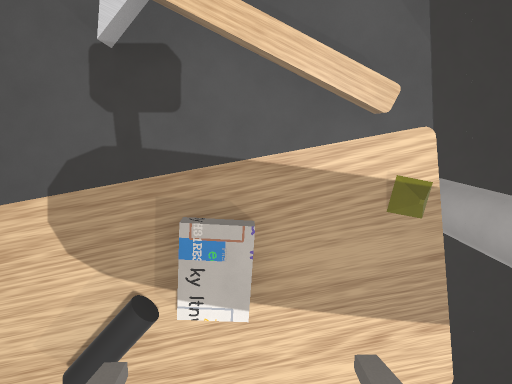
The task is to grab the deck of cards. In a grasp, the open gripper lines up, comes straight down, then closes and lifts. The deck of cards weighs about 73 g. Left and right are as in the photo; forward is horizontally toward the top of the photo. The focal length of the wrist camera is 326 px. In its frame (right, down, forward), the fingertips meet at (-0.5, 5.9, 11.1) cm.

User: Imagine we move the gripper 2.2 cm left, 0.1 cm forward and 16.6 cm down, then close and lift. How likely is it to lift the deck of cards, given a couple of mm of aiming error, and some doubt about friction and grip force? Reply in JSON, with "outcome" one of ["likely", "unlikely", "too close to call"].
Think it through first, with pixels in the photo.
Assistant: Open fingertips: (168, 224) and (261, 223)
Their height above the table: 1.0 cm
Way in: clear.
The fingers overlap it by 0.7 cm from their tips.
Width at the pads: 6.1 cm
Once gripped, the pads press on it head-on.
Weight: about 73 g
Center of mass: (215, 269), 4.2 cm horizontally from the middle of where it's gripped
The pads can hold that.
Answer: {"outcome": "likely"}
